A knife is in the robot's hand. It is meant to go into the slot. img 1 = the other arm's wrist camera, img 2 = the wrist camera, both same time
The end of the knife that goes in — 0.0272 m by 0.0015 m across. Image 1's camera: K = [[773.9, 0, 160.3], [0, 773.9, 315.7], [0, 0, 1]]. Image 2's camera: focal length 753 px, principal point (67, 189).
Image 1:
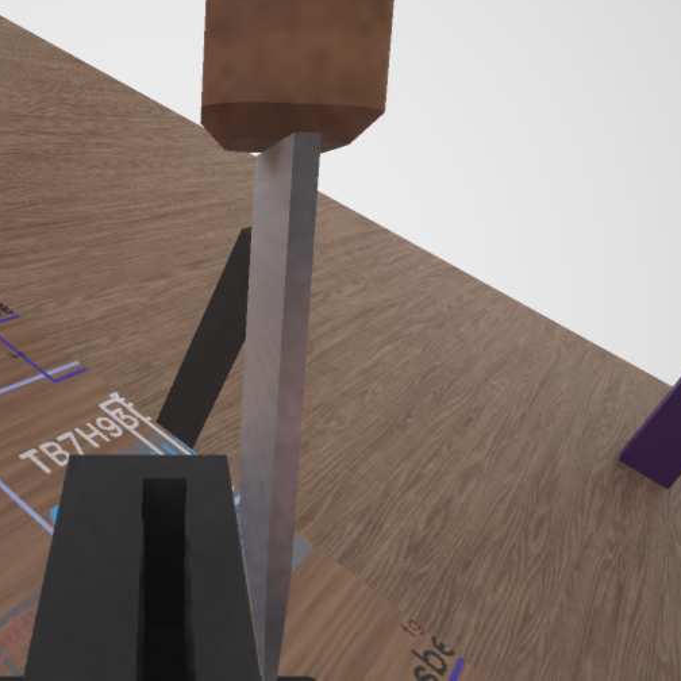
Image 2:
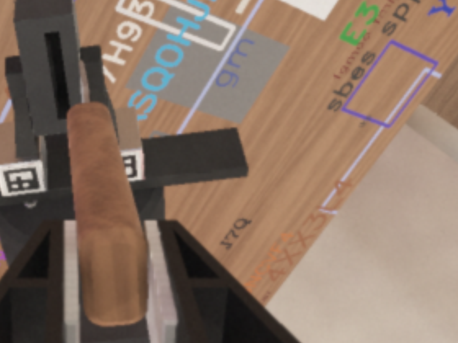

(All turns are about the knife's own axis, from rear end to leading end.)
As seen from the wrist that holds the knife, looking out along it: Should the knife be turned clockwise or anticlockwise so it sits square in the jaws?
clockwise
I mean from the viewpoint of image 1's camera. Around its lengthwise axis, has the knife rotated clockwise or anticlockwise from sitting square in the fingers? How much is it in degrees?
anticlockwise, 5.1 degrees
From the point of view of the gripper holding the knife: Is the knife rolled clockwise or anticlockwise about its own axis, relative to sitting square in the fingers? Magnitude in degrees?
anticlockwise, 5.1 degrees
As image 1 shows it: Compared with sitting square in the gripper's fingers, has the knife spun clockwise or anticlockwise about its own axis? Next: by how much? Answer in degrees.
anticlockwise, 5.1 degrees
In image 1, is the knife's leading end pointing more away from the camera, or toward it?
away
